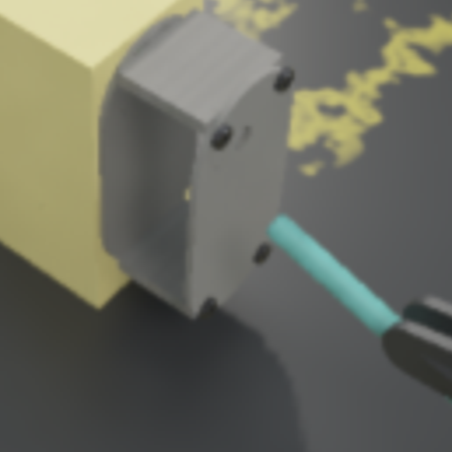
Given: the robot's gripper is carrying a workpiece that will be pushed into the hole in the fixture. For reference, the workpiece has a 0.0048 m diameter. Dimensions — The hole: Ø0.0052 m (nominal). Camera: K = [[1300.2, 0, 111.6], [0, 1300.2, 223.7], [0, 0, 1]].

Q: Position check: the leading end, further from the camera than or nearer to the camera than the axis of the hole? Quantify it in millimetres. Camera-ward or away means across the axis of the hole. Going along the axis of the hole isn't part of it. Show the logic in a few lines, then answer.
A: Leading end at (273, 222), hole at (242, 138)
Gap along the axis ≈ 11.7 mm
Pushed straight in, it lands at (221, 191)
Its miss has a component of 9.4 px further from the camera
Scale that way ≈ 2.07 px/mm
Offset = 9.4 / 2.07 = 4.5 mm
So: Further, 4.5 mm

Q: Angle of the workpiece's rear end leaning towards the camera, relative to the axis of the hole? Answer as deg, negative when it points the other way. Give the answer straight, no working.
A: -14
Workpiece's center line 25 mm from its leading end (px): (379, 318)
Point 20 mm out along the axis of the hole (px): (335, 192)
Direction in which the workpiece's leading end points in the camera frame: [-0.72, -0.67, 0.18]
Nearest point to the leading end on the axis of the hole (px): (295, 169)
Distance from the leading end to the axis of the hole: 11.1 mm
